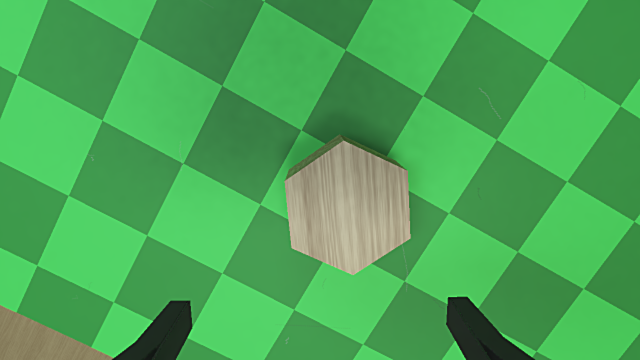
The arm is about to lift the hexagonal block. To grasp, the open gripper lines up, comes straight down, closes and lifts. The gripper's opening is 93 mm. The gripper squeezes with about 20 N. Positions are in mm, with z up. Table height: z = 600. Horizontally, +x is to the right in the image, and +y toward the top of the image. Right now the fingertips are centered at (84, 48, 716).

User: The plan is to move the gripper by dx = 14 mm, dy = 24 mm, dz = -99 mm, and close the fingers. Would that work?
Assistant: Yes.
